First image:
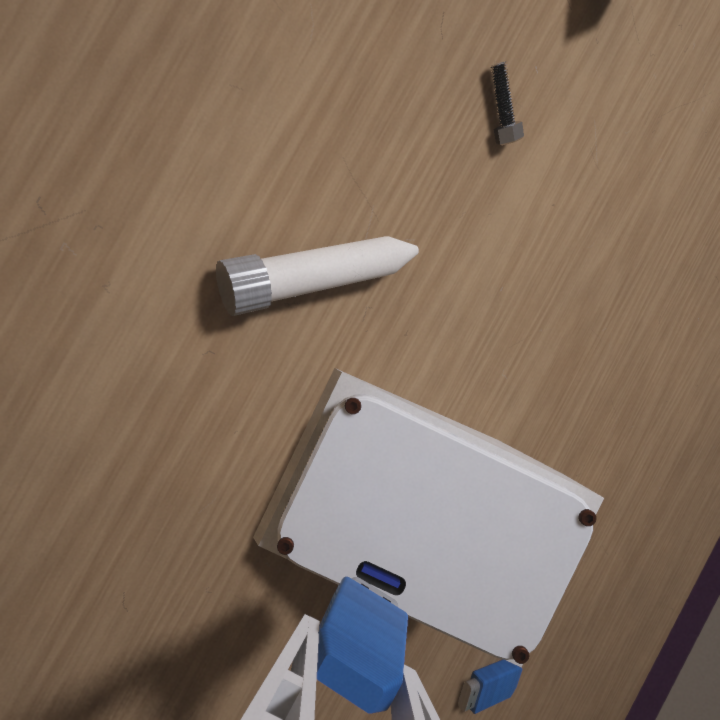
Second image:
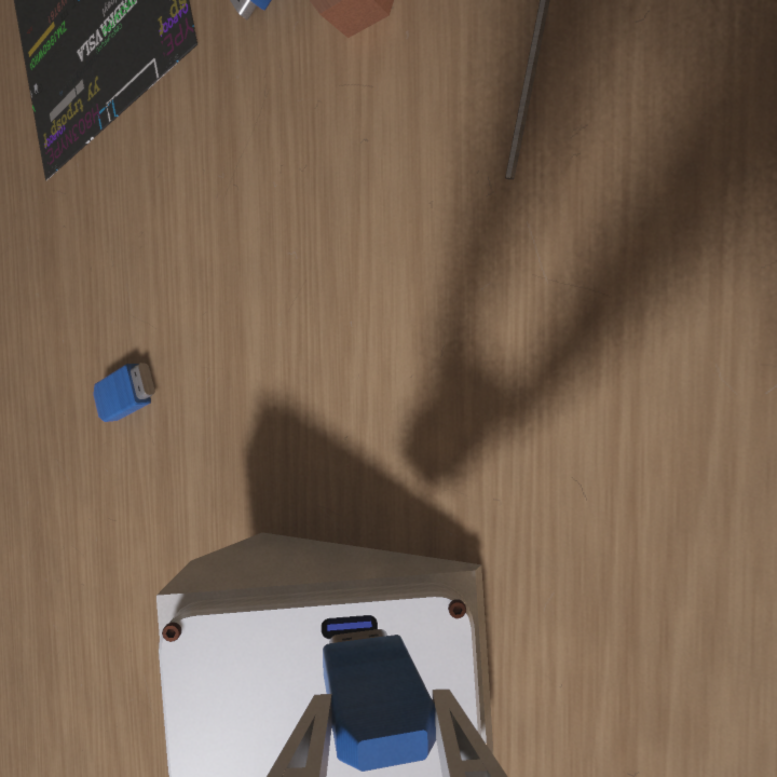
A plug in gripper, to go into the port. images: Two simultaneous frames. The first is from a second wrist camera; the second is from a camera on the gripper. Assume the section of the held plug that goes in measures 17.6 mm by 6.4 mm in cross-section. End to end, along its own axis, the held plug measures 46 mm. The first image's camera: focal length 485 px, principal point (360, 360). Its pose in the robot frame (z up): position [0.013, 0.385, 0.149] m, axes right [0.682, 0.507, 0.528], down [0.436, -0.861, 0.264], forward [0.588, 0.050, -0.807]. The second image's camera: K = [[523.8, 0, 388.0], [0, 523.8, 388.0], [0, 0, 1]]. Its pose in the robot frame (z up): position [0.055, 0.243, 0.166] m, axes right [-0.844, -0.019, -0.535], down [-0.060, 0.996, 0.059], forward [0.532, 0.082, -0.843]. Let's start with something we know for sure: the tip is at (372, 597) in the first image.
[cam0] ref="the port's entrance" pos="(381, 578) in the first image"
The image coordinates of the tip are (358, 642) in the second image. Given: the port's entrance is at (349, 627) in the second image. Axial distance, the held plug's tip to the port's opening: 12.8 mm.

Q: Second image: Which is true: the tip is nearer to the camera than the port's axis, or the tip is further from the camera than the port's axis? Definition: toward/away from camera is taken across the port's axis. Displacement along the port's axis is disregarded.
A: Nearer

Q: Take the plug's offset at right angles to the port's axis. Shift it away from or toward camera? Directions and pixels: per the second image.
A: Away

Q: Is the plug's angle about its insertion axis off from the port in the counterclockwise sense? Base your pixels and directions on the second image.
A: No.

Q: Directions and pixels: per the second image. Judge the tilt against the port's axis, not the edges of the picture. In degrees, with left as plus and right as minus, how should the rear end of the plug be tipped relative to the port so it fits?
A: +11°

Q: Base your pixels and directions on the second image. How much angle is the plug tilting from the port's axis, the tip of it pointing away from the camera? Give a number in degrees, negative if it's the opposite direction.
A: 1
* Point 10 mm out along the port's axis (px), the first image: (383, 592)
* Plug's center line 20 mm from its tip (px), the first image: (364, 627)
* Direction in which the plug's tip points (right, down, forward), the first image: [0.14, 0.06, 0.99]
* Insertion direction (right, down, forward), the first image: [-0.03, -0.03, 1.00]
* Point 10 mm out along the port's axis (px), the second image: (347, 643)
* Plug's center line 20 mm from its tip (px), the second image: (370, 680)
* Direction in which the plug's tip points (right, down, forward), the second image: [-0.21, -0.02, 0.98]
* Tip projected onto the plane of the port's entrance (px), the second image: (359, 621)
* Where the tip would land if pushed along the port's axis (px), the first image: (370, 578)

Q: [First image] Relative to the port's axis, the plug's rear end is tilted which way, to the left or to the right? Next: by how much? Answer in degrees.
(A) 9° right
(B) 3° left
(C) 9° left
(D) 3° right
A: C
